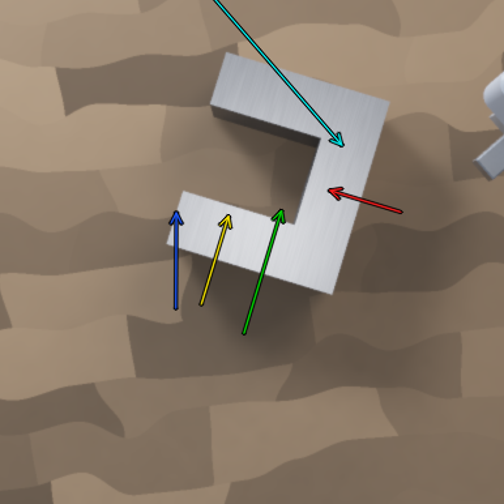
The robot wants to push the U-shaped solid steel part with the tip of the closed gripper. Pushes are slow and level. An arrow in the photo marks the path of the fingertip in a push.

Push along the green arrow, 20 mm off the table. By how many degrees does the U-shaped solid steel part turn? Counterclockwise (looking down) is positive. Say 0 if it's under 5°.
0
